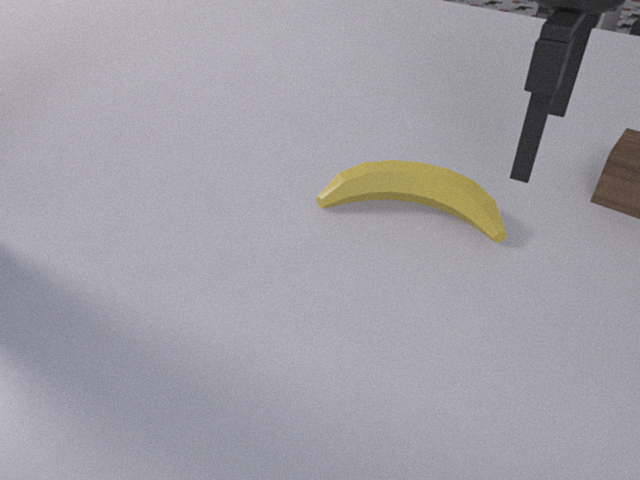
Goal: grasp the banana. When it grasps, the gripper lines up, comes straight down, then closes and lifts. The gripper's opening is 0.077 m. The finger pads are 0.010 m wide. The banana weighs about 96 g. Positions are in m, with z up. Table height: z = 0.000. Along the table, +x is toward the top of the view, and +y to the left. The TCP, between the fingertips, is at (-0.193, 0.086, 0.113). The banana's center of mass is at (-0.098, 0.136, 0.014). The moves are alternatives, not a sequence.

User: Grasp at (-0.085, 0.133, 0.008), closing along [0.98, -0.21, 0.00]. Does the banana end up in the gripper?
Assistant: Yes

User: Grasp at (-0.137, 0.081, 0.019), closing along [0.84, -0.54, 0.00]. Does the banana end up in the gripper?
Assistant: No.

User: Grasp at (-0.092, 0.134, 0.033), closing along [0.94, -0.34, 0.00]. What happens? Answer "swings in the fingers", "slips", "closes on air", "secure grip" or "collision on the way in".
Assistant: closes on air

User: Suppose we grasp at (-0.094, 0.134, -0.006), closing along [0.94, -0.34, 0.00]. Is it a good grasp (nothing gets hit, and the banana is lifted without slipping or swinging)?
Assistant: No
